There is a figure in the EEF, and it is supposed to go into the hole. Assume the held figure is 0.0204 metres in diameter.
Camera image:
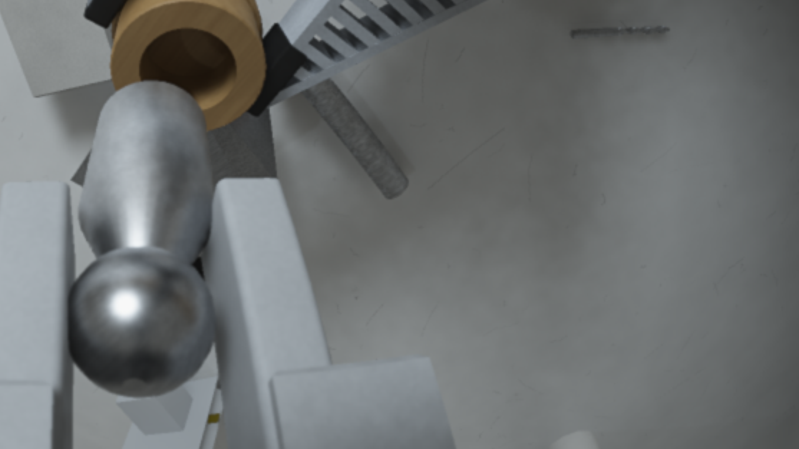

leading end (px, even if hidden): (152, 129)
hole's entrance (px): (187, 71)
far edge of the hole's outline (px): (185, 111)
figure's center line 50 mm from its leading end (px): (137, 344)
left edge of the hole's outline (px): (139, 69)
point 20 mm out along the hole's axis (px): (188, 127)
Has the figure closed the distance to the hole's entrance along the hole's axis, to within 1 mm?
no
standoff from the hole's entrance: 19 mm
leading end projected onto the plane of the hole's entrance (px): (156, 77)
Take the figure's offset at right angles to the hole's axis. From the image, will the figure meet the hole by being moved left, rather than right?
No
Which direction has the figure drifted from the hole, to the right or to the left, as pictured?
It has drifted to the left.
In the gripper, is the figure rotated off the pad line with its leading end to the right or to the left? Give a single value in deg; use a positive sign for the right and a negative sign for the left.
7
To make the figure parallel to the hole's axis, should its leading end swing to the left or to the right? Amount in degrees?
right, 1°
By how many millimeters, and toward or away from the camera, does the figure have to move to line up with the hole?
2 mm toward the camera.
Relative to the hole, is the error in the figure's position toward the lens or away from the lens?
Away from the lens
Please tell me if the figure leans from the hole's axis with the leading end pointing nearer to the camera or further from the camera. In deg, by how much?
further, 8°
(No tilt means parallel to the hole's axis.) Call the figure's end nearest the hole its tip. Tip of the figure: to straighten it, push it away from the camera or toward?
Toward
